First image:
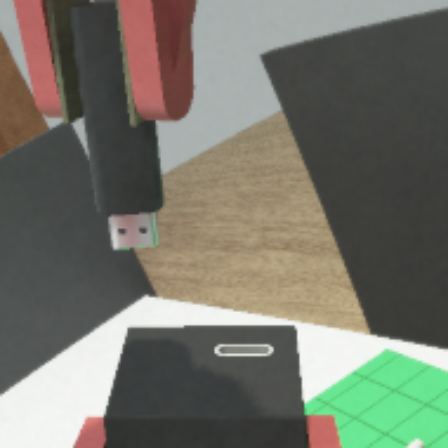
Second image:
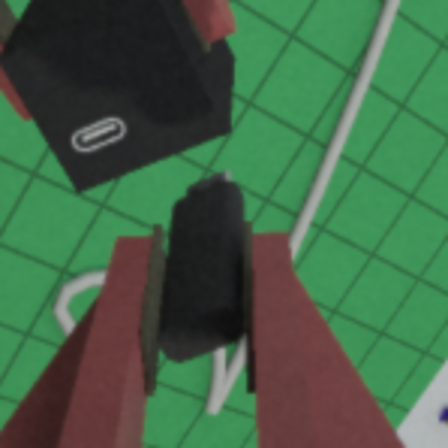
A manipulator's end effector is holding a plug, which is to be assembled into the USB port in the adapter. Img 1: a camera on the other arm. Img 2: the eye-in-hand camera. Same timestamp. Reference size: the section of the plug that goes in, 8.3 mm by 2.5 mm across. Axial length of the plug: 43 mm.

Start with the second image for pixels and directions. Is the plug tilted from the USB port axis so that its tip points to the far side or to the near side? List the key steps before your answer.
If it were straight, the plug would be seen about 31° from end-on
It's seen about 26° from end-on
Its rear end leans 31 - 26 = 5° to the near side, so its tip points to the far side
Answer: Far side
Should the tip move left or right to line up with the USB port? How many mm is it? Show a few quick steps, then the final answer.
Tip at [209, 183], USB port at [98, 134]
Gap along the axis ≈ 16.3 mm
Pushed straight in, it lands at [213, 135]
Its miss has a component of 113.6 px right
Scale that way ≈ 5.69 px/mm
Offset = 113.6 / 5.69 = 20.0 mm
Answer: Left, 20.0 mm
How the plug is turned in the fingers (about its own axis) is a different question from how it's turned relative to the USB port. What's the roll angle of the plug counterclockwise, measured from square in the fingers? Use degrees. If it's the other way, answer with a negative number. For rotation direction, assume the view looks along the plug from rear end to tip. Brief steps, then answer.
Across its tip, its midline runs from [186, 193] to [232, 173]
Square in the fingers, that would run from [184, 184] to [234, 182]
So it's rolled about 23° counterclockwise
Answer: 23
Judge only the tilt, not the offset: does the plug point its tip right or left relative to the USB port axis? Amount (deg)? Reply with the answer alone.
0 degrees
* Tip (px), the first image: [136, 245]
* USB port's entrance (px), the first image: [243, 350]
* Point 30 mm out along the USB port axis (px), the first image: [243, 183]
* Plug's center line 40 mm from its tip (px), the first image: [107, 17]
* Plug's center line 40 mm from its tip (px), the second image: [201, 324]
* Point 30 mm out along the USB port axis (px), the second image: [71, 229]
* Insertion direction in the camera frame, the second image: [-0.01, -0.58, 0.81]
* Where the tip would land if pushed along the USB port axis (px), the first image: [142, 328]
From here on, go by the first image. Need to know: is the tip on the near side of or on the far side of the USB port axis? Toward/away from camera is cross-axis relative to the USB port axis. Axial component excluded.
Far side
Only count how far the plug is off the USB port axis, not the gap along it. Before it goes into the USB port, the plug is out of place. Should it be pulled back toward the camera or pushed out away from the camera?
Pulled back
